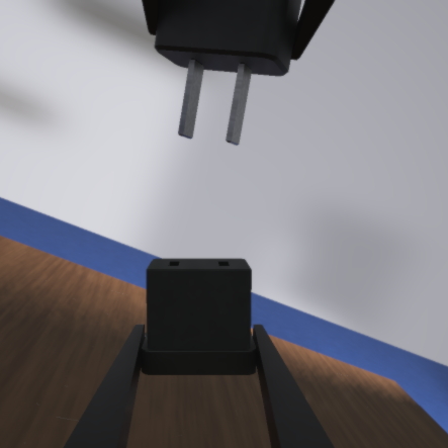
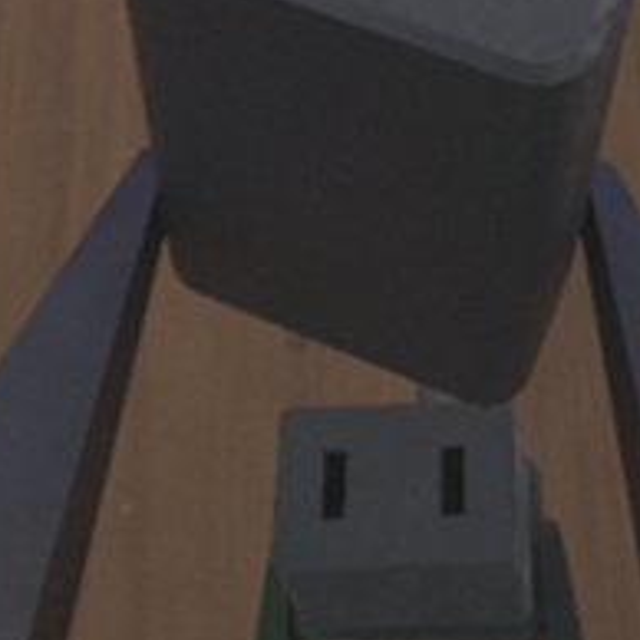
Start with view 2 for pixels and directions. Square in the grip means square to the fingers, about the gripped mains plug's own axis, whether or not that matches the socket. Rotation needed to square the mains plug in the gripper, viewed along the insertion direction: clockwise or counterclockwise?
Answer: Counterclockwise
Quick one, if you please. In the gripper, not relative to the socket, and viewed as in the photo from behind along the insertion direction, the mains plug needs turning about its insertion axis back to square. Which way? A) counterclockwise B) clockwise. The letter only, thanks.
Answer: A
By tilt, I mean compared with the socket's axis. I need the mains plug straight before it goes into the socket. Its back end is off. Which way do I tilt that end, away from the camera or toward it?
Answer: Away from the camera.
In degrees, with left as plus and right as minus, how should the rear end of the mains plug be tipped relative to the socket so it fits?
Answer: +9°
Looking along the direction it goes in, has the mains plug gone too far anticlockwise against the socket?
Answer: No
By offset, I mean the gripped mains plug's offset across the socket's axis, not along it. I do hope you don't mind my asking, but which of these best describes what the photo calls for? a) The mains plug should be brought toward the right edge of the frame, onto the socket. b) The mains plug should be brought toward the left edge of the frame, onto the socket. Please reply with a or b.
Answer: b
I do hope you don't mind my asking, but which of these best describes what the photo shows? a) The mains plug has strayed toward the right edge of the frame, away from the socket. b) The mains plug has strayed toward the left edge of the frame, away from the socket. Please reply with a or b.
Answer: a
